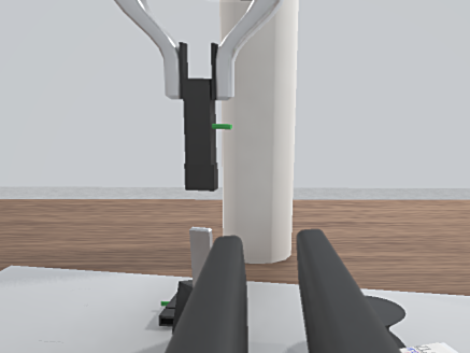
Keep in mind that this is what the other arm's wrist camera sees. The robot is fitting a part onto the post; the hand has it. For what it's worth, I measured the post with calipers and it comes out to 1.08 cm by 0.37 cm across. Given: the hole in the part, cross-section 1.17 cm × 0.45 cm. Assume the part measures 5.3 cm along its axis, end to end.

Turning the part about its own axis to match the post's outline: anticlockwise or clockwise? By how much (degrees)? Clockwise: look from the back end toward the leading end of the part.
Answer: 6 degrees clockwise
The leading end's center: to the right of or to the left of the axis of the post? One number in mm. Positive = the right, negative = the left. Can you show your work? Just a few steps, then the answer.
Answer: Leading end at x=201, y=189, post at x=200, y=228
Gap along the axis ≈ 18.9 mm
Pushed straight on, it lands at x=203, y=225
Its miss has a component of 3.3 px to the right
Scale that way ≈ 1.98 px/mm
Offset = 3.3 / 1.98 = 1.7 mm
Answer: 1.7
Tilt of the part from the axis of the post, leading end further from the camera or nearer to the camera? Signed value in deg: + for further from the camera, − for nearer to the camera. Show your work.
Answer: If it were straight, the part would be seen about 75° from end-on
It's seen about 80° from end-on
Its back end leans 80 - 75 = 5° further from the camera, so its leading end points nearer to the camera
Answer: -5
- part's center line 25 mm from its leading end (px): x=200, y=139
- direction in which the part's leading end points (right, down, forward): [-0.02, 0.96, 0.28]
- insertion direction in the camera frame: [0.00, 0.93, 0.36]
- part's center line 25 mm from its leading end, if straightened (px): x=199, y=139
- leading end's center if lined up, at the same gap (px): x=198, y=191
